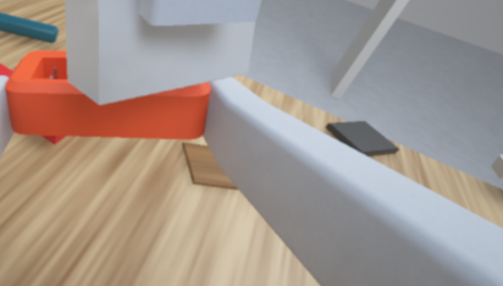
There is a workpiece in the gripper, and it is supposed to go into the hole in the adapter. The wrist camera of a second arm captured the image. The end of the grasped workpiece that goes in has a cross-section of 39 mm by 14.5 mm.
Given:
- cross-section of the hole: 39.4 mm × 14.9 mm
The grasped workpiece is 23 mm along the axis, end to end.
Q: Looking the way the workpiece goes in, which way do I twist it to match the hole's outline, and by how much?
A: Clockwise, 32.9°
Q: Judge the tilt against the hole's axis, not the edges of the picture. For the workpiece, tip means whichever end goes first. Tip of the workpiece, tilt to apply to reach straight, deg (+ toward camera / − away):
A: -7.6°
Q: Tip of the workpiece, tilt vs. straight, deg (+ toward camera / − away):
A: 7.6°
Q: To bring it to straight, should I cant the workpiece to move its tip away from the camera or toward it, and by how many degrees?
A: Tip away from the camera, 7.6°
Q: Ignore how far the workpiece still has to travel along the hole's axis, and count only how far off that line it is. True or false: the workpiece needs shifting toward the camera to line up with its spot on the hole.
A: False
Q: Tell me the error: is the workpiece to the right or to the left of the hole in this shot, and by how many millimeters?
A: To the right, 14.5 millimeters
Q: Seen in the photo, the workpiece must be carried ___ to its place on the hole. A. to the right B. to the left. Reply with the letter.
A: B
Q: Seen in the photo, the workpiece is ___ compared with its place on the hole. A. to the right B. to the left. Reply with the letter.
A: A
